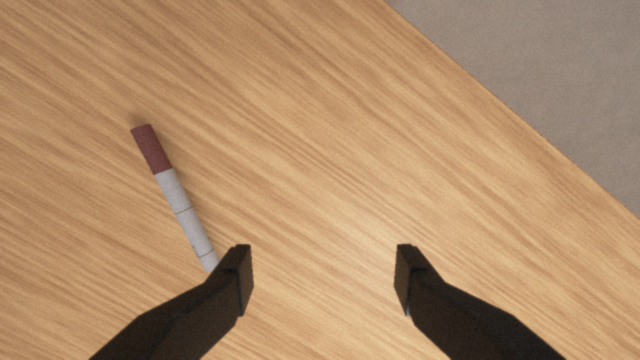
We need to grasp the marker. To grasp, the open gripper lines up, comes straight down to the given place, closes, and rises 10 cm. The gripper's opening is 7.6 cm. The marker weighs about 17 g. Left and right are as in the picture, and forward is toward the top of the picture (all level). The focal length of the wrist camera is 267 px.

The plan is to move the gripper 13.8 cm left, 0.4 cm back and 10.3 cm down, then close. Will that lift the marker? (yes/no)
yes
